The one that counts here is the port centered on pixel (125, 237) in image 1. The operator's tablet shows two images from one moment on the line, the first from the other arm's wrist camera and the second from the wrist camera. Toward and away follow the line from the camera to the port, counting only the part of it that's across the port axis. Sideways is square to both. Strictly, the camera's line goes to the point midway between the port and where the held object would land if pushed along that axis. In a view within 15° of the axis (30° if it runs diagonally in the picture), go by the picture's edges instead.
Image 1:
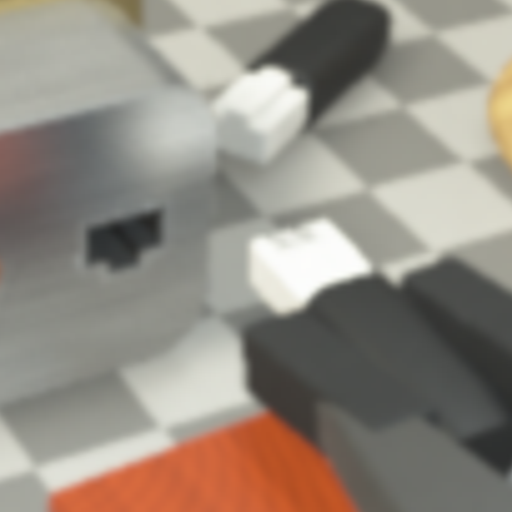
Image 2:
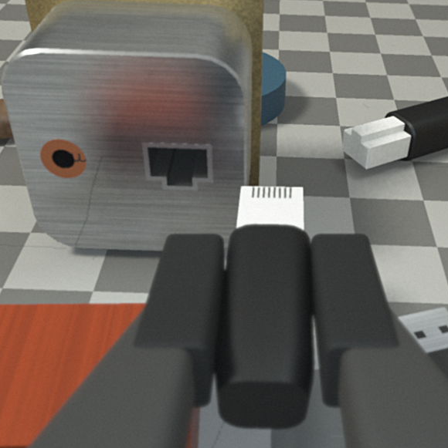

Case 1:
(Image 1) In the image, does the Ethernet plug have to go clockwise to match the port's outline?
Yes.

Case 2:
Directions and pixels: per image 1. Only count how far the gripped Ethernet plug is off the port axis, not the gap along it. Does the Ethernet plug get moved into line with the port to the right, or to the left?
left

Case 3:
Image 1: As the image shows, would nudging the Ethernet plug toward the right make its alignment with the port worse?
Yes

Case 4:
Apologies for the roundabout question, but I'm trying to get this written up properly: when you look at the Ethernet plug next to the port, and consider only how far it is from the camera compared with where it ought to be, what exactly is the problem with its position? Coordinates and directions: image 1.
It's too far from the camera

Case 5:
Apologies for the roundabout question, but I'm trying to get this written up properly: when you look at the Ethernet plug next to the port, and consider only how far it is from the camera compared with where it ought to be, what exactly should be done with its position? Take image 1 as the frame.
Move it closer to the camera

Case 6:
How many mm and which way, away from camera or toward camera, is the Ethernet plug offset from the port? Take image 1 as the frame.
11.9 mm away from the camera.
